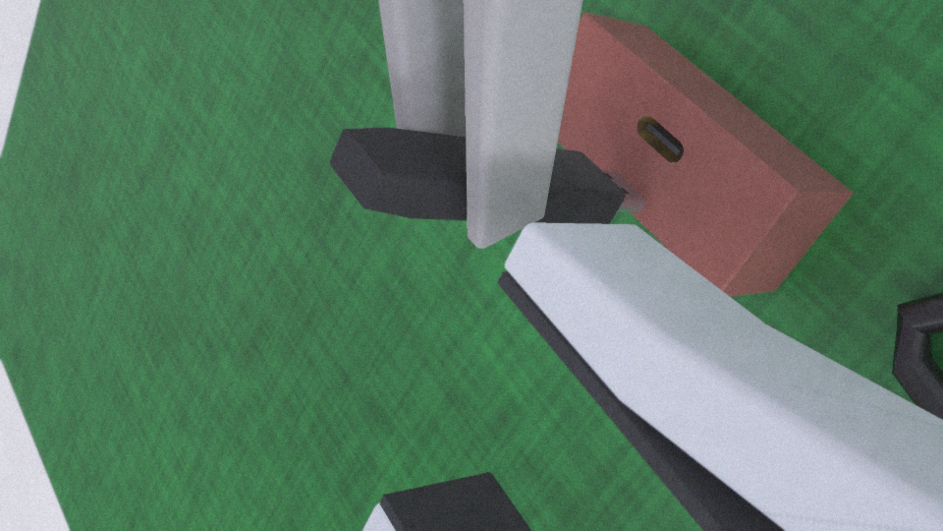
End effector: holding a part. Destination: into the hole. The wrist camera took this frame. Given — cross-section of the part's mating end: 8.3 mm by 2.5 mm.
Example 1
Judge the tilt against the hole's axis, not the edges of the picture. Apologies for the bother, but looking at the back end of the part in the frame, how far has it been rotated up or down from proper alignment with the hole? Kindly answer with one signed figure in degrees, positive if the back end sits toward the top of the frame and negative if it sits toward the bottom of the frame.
+2°

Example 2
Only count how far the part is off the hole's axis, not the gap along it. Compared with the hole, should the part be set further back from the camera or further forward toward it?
Further forward

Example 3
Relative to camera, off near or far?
Far

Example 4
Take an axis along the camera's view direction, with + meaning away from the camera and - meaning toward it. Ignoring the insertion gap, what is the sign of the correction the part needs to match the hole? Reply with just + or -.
-

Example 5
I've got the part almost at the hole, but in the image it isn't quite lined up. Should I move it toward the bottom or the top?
top

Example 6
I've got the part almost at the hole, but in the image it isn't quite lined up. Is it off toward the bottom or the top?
bottom

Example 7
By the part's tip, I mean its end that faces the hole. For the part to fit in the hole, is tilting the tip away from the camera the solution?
Yes

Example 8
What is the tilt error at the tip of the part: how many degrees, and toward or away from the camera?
3° toward the camera

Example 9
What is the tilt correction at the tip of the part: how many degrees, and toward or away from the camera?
3° away from the camera

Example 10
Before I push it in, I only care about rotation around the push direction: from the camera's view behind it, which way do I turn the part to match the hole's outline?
Clockwise

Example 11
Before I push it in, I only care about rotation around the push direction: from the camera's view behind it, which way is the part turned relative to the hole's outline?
Counterclockwise

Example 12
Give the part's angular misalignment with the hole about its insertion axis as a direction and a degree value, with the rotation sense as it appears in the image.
anticlockwise 2 deg
